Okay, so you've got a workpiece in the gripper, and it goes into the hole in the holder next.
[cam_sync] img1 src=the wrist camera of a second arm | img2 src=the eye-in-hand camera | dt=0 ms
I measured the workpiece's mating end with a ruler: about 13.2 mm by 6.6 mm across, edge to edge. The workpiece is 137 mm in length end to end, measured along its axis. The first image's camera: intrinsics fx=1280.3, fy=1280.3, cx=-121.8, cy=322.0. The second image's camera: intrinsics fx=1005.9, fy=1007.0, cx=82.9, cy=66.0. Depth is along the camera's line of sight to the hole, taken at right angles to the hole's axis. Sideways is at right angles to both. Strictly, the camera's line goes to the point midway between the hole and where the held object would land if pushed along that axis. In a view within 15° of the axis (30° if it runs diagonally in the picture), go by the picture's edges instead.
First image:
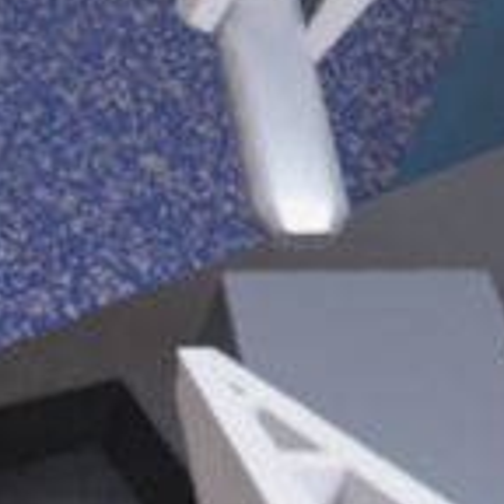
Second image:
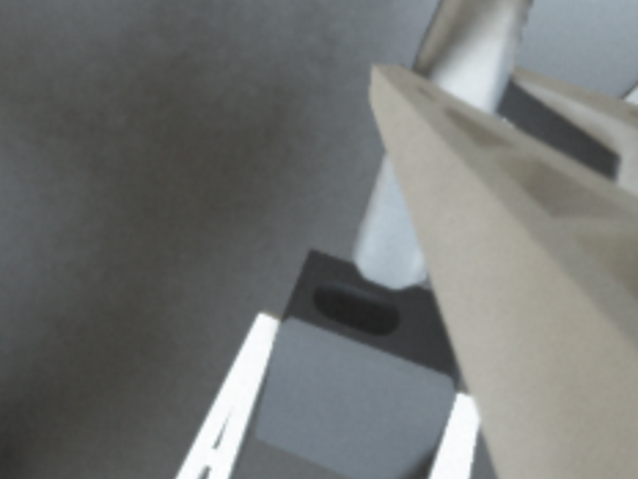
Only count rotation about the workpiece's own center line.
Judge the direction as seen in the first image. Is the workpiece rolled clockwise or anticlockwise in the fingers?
anticlockwise

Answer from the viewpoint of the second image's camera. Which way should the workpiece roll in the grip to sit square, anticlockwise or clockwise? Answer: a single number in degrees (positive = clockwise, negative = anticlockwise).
-25

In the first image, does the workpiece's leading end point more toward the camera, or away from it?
toward
